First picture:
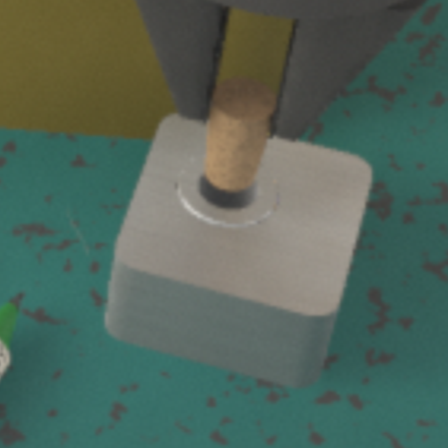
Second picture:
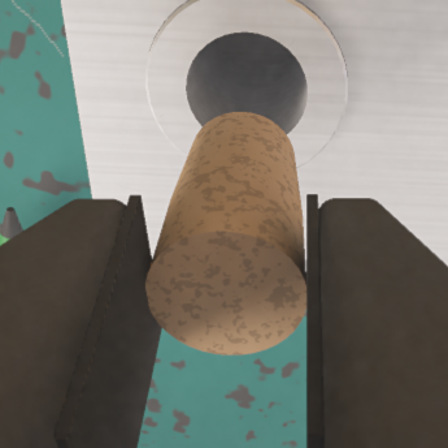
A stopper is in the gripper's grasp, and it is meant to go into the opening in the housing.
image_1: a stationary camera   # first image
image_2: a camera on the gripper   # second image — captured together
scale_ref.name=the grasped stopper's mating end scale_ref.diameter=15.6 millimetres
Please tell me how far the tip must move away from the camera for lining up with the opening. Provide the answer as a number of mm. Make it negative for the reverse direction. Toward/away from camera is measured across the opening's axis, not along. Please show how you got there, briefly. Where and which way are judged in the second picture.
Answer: The second picture: tip at (243, 160), opening at (246, 92)
The first picture: tip at (230, 172), opening at (228, 187)
Let g be the gap along the axis, d the offset away from the second picture's camera, and s the offset to the right in the second picture
s ≈ 0.6 mm
In the second picture it looks 8.3 mm out along the axis: 0.43 g + 0.9 d - 0.01 s = 8.3
In the first picture it looks 4.1 mm out along the axis: 0.71 g - 0.7 d - 0.14 s = 4.1
Solving: g = 10.2 mm, d = 4.4 mm
So: -4.4
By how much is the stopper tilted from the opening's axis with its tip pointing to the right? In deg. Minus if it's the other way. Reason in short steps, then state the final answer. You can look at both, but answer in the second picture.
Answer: Tip at (243, 160)
20 mm back along its center line: (231, 254)
If it were straight, that would be at (231, 254)
The difference has a component of 0.0 px to the right
At about 9.2 px/mm, that's 0.0 / 9.2 = 0.0 mm
Its rear end leans asin(0.0 / 20) = 0° that way
So: 0
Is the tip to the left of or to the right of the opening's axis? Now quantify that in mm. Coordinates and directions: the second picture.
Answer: Right, 0.6 mm
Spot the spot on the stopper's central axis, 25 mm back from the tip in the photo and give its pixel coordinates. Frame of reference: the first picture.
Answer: (243, 105)
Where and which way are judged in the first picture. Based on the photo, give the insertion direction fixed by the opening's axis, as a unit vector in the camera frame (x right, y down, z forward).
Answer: [-0.04, 0.71, 0.70]
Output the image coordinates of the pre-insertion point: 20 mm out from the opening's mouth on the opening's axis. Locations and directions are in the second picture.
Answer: (237, 170)
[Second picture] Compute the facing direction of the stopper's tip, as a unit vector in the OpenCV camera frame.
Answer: [0.01, -0.67, 0.75]
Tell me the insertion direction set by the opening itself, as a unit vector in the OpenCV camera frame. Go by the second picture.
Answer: [0.01, -0.67, 0.75]
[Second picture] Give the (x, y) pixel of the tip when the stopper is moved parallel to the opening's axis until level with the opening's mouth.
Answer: (247, 122)
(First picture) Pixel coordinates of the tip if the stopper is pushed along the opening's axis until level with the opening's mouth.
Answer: (225, 198)
